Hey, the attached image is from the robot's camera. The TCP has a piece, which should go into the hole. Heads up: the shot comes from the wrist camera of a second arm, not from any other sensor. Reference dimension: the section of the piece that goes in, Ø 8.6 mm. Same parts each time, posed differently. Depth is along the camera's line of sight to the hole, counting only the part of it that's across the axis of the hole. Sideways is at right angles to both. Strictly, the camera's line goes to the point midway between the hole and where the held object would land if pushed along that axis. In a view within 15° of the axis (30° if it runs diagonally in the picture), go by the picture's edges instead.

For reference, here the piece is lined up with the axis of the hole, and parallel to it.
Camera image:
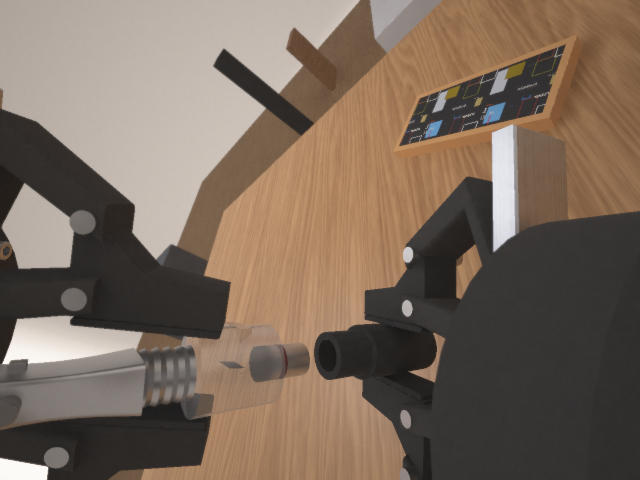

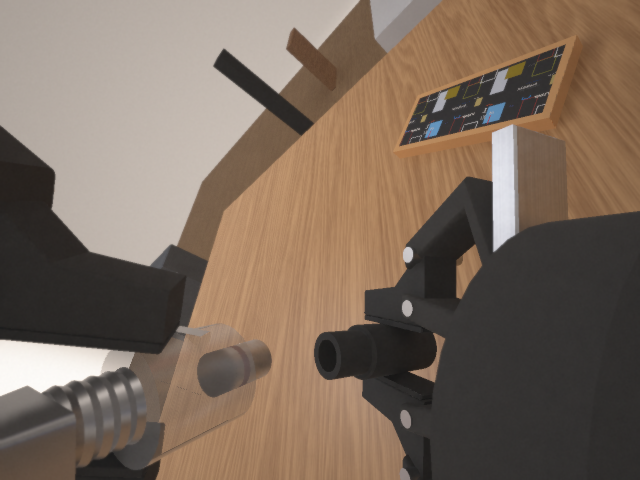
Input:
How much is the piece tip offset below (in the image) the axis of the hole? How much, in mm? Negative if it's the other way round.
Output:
-1.4

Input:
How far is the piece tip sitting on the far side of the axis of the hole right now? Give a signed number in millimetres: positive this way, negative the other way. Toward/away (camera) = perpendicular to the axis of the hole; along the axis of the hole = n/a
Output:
-7.7
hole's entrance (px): (326, 355)
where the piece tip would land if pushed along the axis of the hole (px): (342, 348)

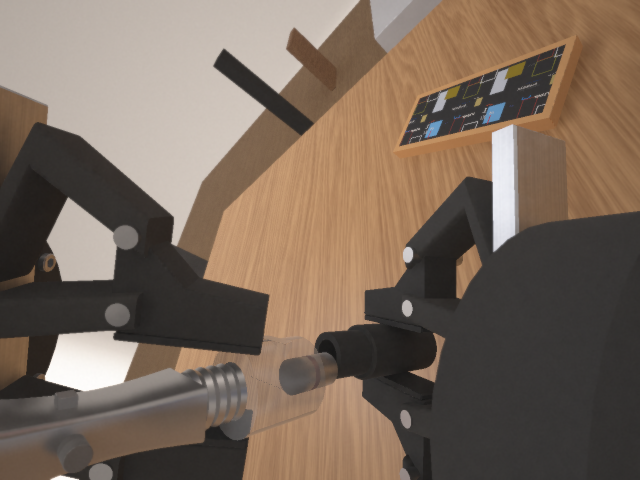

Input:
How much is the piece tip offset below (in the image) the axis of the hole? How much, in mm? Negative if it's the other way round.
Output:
3.4

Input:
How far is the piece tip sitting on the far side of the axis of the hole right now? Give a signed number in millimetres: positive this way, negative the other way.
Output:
-2.0
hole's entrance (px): (326, 355)
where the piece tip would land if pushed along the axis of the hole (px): (332, 367)

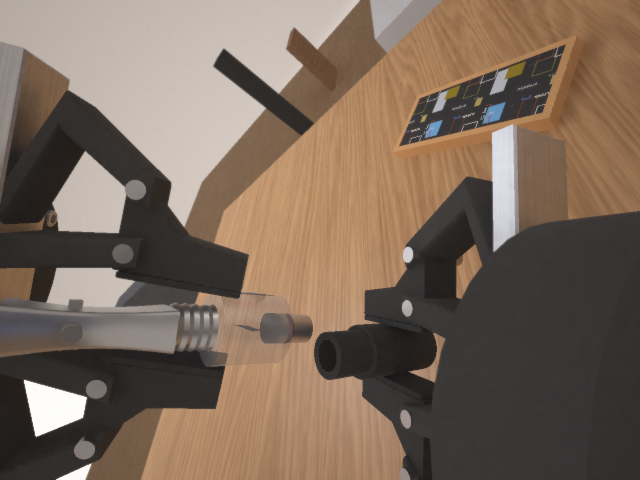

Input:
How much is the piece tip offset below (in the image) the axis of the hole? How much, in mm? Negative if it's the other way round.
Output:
-8.3

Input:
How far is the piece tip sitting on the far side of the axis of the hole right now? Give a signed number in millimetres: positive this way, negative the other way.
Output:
8.2
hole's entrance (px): (326, 355)
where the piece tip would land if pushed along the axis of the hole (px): (309, 328)

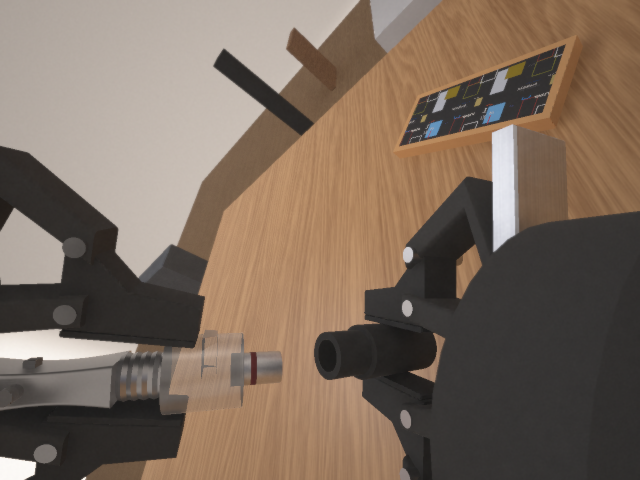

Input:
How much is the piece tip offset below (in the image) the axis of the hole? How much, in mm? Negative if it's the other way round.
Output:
1.3

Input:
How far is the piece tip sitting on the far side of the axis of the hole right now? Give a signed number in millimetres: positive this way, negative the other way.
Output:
7.3
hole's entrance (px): (326, 355)
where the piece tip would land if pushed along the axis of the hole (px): (313, 362)

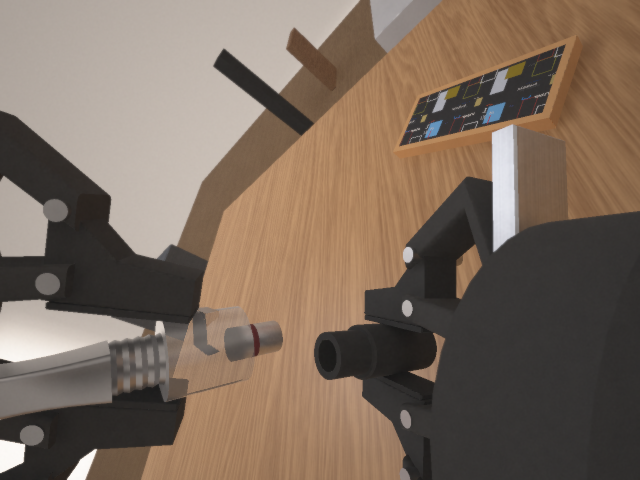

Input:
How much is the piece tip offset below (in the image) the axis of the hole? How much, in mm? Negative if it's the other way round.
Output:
-6.8

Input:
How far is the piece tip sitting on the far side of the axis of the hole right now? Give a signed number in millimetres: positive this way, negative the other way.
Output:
5.1
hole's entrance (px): (326, 355)
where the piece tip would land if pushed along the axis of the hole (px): (315, 332)

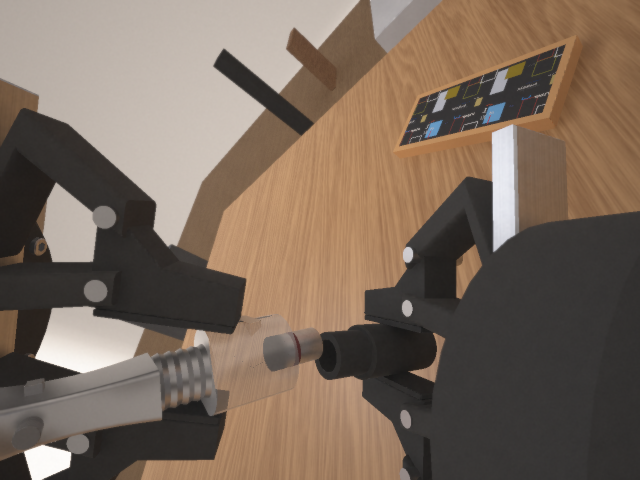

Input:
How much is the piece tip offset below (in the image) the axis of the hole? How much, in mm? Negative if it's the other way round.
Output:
-3.8

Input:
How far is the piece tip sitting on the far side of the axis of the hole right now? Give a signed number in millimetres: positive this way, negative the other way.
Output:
-2.9
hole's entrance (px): (326, 355)
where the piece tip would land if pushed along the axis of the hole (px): (331, 341)

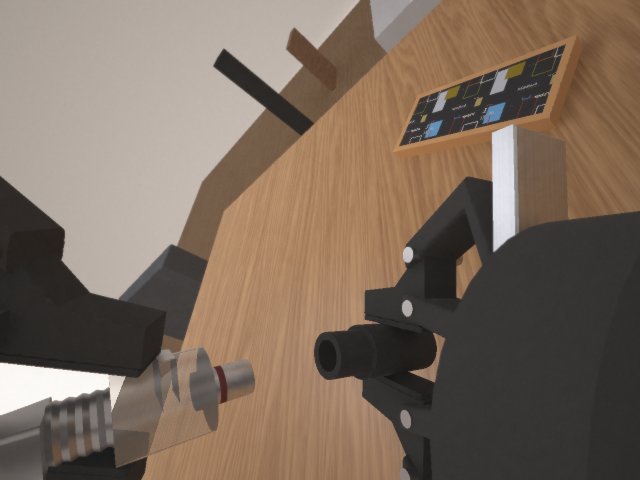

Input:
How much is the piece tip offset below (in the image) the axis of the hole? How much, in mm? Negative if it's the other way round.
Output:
2.5

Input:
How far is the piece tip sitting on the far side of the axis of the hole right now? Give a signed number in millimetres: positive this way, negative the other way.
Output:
2.6
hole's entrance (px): (326, 355)
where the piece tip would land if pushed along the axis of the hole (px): (322, 365)
